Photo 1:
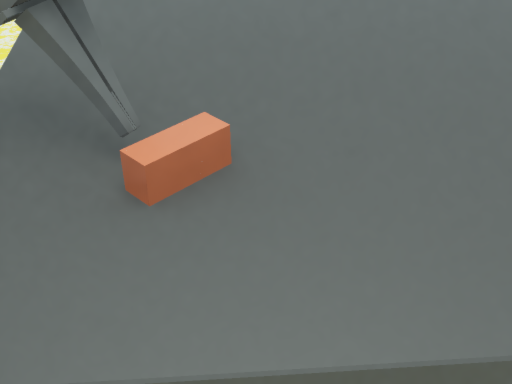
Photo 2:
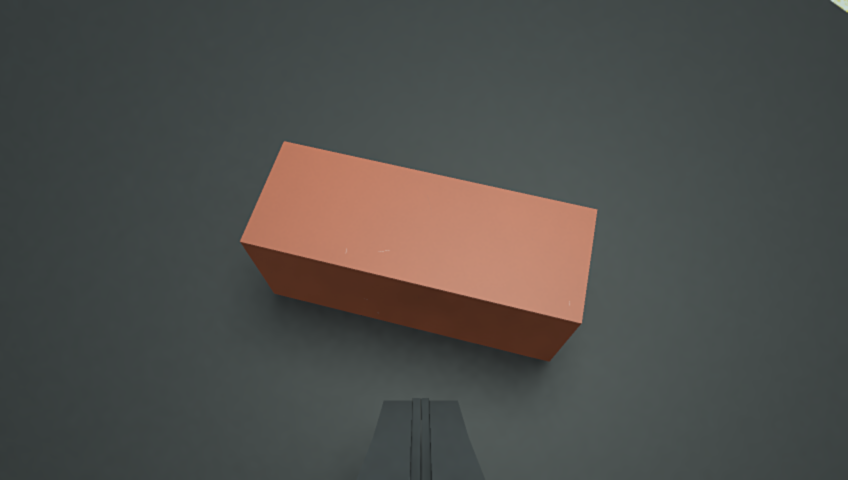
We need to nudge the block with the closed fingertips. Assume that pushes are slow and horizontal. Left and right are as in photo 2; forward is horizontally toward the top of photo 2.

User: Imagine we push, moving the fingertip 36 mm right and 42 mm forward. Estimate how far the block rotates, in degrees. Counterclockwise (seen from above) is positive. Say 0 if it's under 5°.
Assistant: 29

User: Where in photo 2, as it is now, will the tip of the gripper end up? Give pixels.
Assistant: (559, 248)

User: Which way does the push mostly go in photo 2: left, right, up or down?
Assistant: up

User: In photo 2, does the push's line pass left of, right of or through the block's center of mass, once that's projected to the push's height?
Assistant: Right of it
